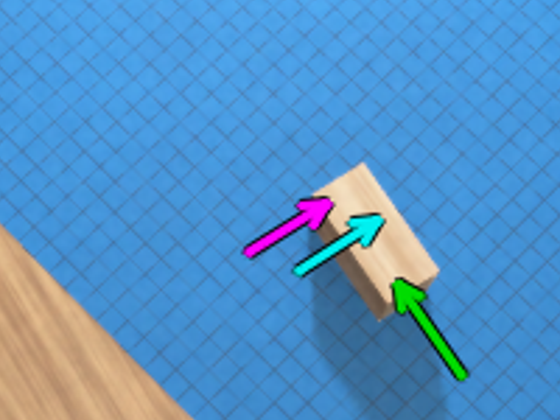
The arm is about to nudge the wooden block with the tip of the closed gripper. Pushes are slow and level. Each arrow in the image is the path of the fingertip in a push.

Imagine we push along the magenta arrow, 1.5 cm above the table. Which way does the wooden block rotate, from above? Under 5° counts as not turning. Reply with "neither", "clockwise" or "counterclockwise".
clockwise
